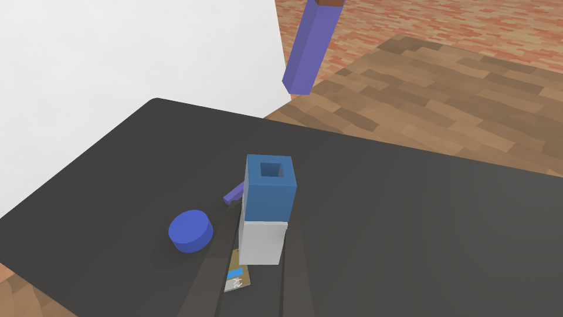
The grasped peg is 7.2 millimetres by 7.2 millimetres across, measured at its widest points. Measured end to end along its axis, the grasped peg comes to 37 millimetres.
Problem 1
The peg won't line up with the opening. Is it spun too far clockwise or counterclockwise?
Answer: It's spun 14° too far counterclockwise.
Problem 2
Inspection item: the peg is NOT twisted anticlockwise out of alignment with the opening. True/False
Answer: False
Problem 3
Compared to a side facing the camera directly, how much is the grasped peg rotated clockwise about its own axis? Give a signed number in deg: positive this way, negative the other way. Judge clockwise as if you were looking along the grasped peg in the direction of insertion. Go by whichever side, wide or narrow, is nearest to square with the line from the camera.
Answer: -31
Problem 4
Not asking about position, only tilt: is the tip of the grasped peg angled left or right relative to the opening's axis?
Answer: left
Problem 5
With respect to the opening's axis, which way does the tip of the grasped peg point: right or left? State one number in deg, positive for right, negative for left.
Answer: -8
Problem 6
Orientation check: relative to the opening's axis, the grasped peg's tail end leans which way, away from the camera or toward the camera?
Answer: toward
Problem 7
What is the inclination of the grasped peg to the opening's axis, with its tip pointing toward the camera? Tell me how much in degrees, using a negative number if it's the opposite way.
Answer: -3
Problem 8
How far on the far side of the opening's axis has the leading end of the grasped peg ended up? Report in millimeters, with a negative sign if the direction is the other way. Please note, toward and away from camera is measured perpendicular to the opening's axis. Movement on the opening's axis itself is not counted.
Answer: 7.1
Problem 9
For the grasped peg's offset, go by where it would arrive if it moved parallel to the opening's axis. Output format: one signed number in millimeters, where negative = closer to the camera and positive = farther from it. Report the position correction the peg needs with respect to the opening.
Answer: -7.1
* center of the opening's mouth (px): (271, 168)
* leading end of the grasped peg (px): (295, 88)
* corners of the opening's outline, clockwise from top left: (260, 161), (280, 162), (282, 176), (261, 175)
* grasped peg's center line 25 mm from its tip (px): (322, 11)
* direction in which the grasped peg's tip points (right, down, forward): [-0.27, 0.72, 0.64]
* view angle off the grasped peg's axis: 62°
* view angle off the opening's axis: 51°
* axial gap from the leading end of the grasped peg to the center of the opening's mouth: 29.3 mm
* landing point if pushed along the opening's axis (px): (282, 158)
